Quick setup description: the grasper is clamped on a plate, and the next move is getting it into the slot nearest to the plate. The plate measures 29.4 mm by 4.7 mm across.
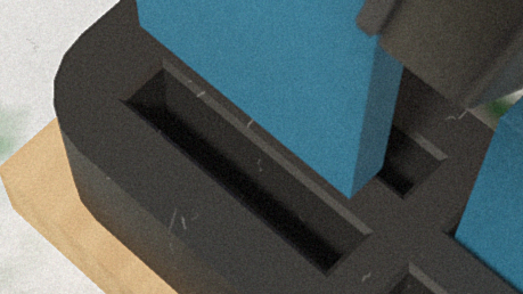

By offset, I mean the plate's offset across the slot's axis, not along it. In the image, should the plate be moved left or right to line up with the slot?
Left
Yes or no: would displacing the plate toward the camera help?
Yes
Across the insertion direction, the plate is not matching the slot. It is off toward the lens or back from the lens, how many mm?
Back from the lens, 1.7 mm.
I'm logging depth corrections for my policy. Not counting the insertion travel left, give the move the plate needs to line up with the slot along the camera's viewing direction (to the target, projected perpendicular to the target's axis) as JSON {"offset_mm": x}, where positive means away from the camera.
{"offset_mm": -1.7}
